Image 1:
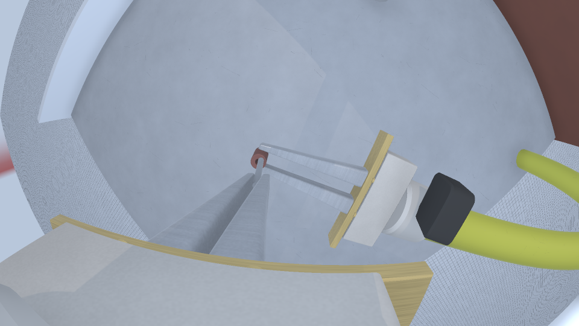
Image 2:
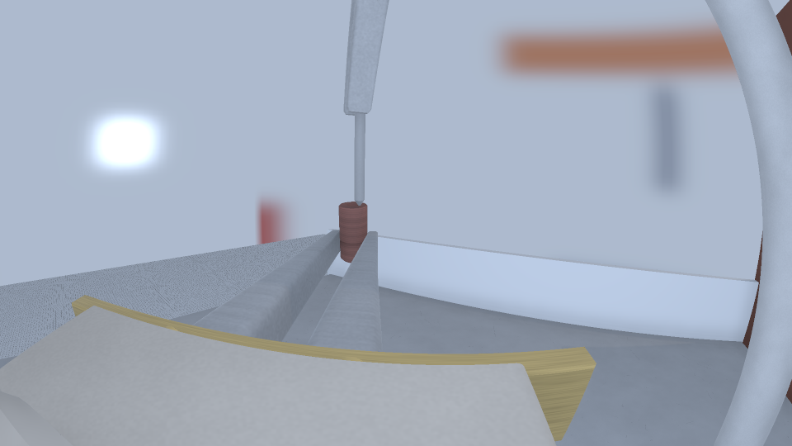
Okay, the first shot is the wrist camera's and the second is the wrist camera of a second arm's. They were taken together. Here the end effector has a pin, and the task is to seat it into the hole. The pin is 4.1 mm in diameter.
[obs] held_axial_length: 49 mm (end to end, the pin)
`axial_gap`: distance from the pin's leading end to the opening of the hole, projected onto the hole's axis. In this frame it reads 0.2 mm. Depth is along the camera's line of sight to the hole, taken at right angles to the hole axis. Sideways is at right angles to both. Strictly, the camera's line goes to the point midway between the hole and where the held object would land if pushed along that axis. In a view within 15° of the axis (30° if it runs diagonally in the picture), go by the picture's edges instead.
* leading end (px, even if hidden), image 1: (261, 159)
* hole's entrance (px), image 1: (258, 162)
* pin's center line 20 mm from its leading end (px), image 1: (259, 168)
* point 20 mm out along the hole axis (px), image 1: (255, 171)
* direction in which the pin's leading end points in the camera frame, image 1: [-0.06, -0.31, 0.95]
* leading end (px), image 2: (359, 205)
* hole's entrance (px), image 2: (352, 204)
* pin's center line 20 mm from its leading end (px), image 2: (359, 156)
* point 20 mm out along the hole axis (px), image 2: (352, 156)
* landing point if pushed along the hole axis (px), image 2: (359, 205)
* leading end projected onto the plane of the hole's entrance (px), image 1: (261, 159)

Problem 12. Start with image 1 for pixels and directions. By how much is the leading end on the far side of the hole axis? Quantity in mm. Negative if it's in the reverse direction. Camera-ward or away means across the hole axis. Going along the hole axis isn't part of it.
-2.9

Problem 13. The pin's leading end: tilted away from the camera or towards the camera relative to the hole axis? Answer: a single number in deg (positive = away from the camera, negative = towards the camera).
1
